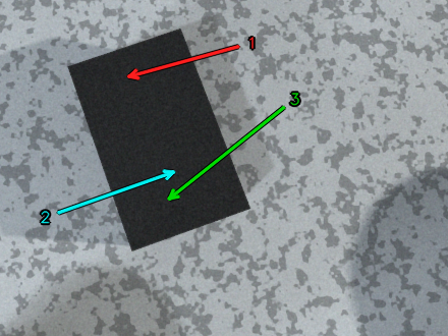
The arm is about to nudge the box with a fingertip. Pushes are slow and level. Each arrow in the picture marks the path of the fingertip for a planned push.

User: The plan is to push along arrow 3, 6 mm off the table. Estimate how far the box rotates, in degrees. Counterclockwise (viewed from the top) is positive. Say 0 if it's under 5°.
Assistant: -40
